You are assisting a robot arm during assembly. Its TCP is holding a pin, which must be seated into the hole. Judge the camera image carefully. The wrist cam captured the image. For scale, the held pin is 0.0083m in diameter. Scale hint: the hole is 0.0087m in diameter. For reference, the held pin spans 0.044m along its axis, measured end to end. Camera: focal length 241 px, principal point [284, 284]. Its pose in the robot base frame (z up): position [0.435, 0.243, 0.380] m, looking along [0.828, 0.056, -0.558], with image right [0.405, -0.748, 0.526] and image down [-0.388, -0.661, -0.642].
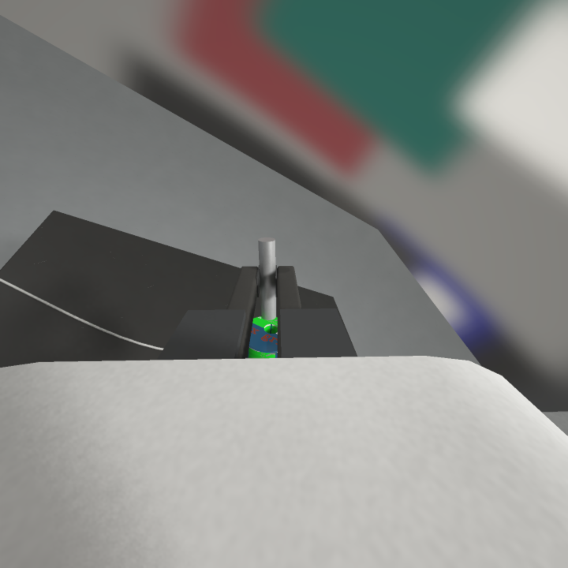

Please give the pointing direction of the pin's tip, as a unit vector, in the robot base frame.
[0.00, -0.57, -0.82]

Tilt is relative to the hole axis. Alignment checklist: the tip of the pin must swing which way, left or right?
left

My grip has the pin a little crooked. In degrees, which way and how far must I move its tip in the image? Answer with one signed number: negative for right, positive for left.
6°

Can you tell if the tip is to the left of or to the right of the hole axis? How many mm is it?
2.4 mm left

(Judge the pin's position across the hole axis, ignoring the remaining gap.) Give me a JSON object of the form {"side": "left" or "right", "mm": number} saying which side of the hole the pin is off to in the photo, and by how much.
{"side": "left", "mm": 2.4}

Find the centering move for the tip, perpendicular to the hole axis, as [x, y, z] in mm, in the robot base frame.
[1.4, -1.7, 0.9]

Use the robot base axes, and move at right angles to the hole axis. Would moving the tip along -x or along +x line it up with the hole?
+x

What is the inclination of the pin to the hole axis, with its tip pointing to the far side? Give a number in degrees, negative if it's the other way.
-2

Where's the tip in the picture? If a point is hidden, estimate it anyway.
[268, 316]

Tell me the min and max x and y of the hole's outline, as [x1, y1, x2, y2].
[264, 324, 279, 333]

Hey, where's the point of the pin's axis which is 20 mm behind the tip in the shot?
[267, 283]

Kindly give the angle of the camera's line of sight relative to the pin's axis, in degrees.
57

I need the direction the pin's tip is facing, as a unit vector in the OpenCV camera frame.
[0.00, 0.90, 0.43]

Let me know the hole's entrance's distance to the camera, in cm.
14.2 cm

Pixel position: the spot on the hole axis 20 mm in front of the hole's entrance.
[274, 299]

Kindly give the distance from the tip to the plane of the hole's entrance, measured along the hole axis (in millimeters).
9.2

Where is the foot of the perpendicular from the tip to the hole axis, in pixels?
[273, 315]

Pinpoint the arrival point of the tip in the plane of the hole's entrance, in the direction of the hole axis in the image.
[267, 329]
